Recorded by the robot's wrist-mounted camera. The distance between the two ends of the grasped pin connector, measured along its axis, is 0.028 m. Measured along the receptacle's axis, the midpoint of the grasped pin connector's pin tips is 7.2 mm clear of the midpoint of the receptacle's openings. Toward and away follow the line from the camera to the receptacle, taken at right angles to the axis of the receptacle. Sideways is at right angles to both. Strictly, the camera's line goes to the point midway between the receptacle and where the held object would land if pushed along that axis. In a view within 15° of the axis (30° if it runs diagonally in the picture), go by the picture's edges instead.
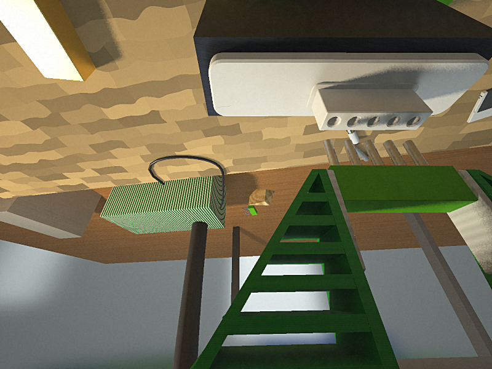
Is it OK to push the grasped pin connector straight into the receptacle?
No. Shift the grasped pin connector 5.1 mm right and 0.6 mm towards the camera. Then guide it straight in.
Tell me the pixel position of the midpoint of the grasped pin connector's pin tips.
(367, 142)
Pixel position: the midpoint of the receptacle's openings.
(374, 121)
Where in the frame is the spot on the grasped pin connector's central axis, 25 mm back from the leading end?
(396, 199)
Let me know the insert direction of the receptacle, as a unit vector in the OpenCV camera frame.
[-0.02, -0.84, 0.55]
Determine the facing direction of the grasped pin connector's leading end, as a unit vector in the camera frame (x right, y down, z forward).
[-0.01, -0.85, 0.53]
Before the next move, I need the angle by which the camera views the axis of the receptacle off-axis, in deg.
50°
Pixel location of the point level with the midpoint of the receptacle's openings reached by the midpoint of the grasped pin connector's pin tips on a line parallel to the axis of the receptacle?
(360, 130)
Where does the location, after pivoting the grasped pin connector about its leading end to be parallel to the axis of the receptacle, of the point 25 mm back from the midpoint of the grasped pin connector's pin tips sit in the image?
(397, 198)
